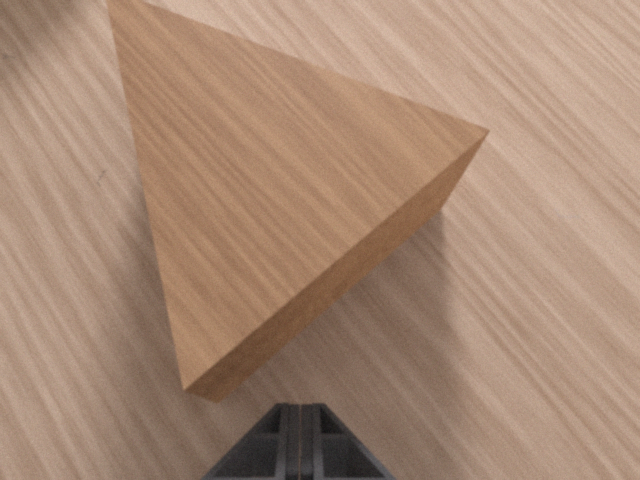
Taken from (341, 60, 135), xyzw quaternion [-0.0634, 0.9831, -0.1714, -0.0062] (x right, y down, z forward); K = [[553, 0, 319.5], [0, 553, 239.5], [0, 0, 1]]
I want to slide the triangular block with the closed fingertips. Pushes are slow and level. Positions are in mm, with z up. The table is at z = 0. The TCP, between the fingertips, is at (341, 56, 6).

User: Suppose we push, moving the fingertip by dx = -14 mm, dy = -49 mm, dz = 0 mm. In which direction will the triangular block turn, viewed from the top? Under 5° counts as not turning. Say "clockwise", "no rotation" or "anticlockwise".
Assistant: anticlockwise

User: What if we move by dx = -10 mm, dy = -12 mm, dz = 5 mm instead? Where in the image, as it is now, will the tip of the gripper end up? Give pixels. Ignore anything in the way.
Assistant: (351, 366)
